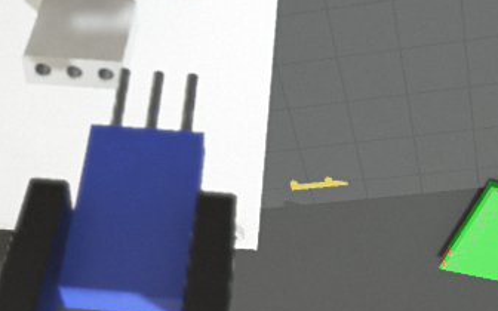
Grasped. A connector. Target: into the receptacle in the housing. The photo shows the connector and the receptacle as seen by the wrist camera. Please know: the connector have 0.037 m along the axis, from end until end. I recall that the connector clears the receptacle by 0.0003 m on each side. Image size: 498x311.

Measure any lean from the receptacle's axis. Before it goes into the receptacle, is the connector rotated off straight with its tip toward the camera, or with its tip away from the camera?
It's rotated with its tip toward the camera.
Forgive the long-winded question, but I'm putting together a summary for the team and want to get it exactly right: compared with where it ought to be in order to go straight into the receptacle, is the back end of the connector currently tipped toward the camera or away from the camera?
Away
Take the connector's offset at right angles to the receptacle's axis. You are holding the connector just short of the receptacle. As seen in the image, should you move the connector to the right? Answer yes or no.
No
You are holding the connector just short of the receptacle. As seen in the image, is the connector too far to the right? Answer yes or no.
Yes
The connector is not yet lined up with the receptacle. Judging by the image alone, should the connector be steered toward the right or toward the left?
Toward the left
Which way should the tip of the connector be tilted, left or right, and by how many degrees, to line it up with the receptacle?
Right, 3 degrees
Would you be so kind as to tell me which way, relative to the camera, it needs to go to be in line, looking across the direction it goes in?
Away from the camera
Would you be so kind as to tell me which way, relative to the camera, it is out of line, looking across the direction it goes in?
Toward the camera
